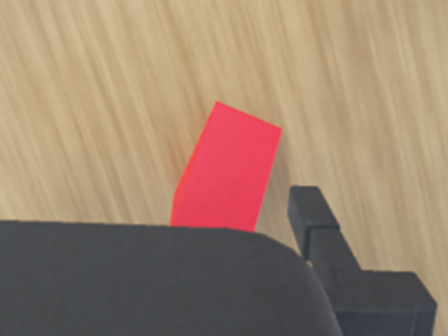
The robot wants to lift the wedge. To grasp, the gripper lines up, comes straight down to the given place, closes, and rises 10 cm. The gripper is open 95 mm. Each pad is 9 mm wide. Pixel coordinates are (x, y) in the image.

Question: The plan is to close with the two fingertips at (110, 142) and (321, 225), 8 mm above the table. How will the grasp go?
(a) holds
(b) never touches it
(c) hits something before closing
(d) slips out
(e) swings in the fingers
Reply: a
